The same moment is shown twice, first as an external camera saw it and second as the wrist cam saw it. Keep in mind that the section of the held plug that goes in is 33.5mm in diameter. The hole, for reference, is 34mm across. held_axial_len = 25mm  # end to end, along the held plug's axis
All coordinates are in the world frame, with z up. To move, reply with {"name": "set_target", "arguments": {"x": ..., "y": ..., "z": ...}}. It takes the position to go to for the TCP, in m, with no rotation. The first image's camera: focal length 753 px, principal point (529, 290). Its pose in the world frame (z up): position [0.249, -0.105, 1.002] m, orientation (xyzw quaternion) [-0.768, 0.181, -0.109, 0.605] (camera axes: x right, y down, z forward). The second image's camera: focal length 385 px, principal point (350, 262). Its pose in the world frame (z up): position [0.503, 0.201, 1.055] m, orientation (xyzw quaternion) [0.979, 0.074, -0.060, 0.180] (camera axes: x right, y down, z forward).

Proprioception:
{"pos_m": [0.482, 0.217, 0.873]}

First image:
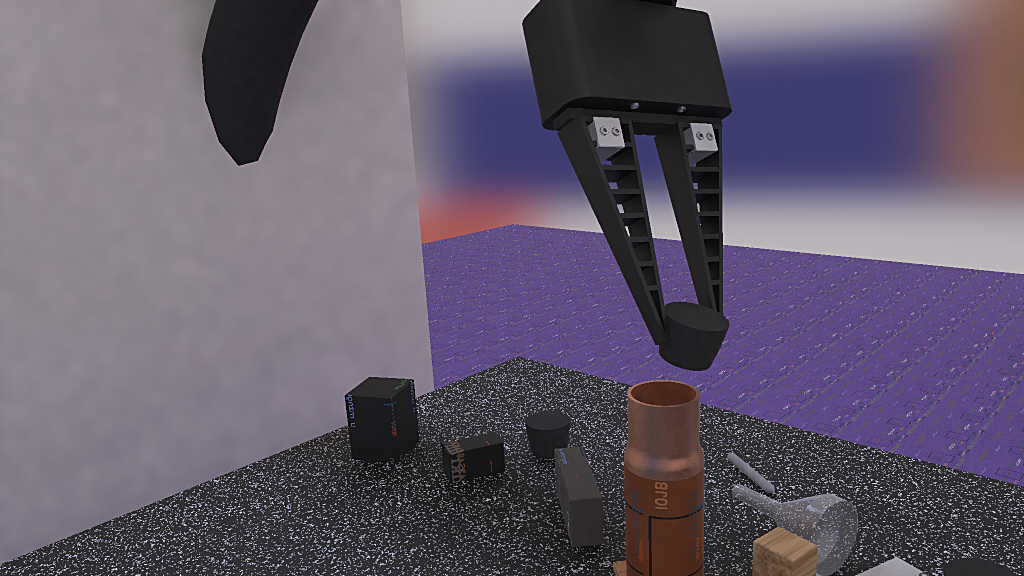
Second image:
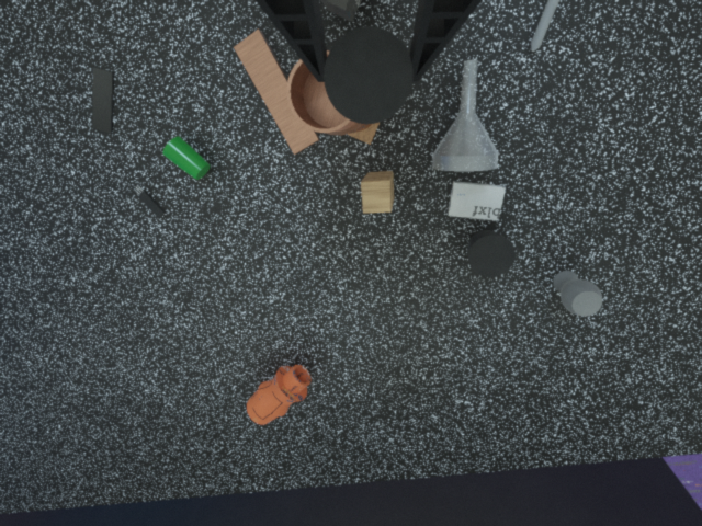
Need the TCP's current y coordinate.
0.217 m
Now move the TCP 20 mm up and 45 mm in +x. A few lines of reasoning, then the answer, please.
Now at [0.482, 0.217, 0.873]
Move by [0.045, 0.000, 0.020]
x: 0.482 + 0.045 = 0.527
y: 0.217 + 0.000 = 0.217
z: 0.873 + 0.020 = 0.893
=> {"name": "set_target", "arguments": {"x": 0.527, "y": 0.217, "z": 0.893}}
